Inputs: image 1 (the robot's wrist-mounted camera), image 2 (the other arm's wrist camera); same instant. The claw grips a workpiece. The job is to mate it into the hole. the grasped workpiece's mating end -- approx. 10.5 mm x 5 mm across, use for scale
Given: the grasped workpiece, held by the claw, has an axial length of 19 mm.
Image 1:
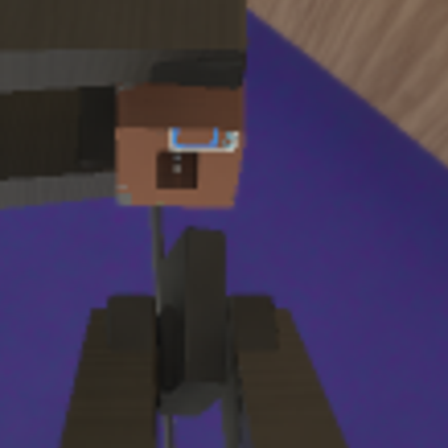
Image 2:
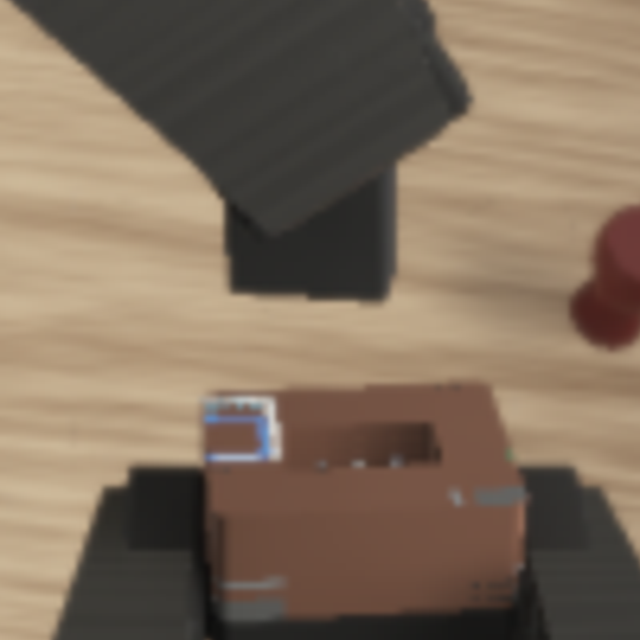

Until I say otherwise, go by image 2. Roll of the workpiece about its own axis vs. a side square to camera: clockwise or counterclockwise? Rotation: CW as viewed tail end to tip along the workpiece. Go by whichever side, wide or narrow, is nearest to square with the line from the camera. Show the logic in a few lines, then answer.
Across its tip, its midline runs from (234, 278) to (392, 287)
Square to the camera, that would run from (232, 285) to (393, 280)
So it's rolled about 11° clockwise
So: clockwise
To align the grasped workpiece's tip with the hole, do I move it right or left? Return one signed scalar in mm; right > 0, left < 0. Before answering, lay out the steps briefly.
Tip at (312, 282), hole at (359, 445)
Gap along the axis ≈ 11.8 mm
Pushed straight in, it lands at (310, 433)
Its miss has a component of 49.2 px left
Scale that way ≈ 14.68 px/mm
Offset = 49.2 / 14.68 = 3.4 mm
So: 3.4
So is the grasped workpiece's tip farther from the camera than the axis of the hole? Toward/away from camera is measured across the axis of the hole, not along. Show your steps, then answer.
Image 2: tip at (312, 282), hole at (359, 445)
Image 1: tip at (192, 246), hole at (178, 170)
Let g be the gap along the axis, d the offset away from image 2's camera, and s the offset to the right in image 2
s ≈ -3.4 mm
In image 2 it looks 10.5 mm out along the axis: 0.83 g + 0.55 d + 0.01 s = 10.5
In image 1 it looks 1.8 mm across the axis (right is positive): 0.99 d - 0.15 s = 1.8
Solving: g = 11.8 mm, d = 1.3 mm
So: yes
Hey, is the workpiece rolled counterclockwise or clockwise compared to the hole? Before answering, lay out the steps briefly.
Across its tip, its midline runs from (234, 278) to (392, 287)
Matched to the hole, that would run from (232, 288) to (392, 276)
So it's rolled about 16° clockwise
So: clockwise
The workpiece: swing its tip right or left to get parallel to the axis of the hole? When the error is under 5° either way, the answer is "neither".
neither
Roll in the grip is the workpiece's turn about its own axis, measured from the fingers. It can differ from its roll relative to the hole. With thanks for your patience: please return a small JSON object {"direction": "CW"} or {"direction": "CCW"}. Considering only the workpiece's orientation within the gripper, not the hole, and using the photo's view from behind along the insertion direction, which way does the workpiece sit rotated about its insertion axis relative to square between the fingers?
{"direction": "CW"}
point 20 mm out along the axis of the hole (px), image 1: (176, 321)
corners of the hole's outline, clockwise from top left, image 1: (157, 148), (201, 150), (197, 190), (155, 189)
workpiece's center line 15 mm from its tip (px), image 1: (191, 366)
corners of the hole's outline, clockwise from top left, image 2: (276, 427), (432, 420), (444, 463), (283, 470)
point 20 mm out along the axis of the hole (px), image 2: (367, 179)
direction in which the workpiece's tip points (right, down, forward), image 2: [0.04, 0.81, 0.58]
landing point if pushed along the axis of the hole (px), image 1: (193, 158)
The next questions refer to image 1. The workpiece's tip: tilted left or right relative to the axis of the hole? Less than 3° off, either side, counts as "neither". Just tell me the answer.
neither
